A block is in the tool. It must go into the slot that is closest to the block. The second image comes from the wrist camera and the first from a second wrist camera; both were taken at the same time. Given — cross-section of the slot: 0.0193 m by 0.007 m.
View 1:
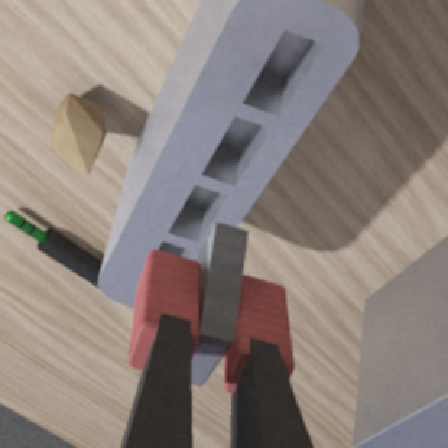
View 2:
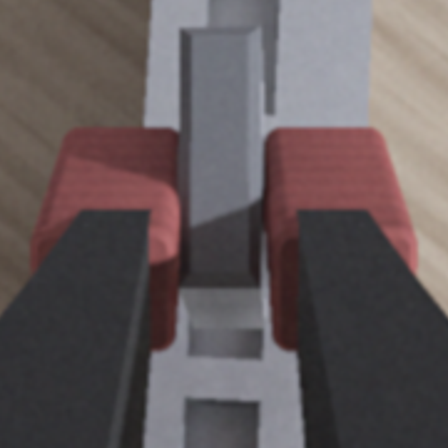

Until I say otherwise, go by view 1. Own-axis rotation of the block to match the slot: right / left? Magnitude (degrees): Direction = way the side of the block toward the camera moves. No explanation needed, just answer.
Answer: right, 3 deg

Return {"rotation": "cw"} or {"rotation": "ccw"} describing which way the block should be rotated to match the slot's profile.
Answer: {"rotation": "cw"}

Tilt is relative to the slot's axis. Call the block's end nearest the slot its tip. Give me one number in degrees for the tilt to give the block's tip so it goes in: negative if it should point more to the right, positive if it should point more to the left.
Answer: -2°

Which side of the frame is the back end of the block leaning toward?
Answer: Right

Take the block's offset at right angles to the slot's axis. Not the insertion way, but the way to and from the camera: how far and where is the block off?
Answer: 1 mm too close to the camera
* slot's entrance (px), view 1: (235, 152)
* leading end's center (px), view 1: (218, 248)
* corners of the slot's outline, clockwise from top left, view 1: (235, 116), (271, 129), (235, 186), (201, 174)
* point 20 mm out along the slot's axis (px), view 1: (217, 243)
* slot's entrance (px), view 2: (229, 253)
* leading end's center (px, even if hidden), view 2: (229, 217)
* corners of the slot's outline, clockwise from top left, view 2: (198, 149), (272, 153), (262, 360), (186, 356)
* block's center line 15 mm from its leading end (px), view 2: (223, 175)
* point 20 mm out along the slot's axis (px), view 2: (230, 210)
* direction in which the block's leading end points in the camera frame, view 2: [0.03, 0.21, 0.98]
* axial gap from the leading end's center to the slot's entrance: 22 mm
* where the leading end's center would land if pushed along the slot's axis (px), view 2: (228, 263)
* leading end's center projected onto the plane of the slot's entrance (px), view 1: (236, 150)
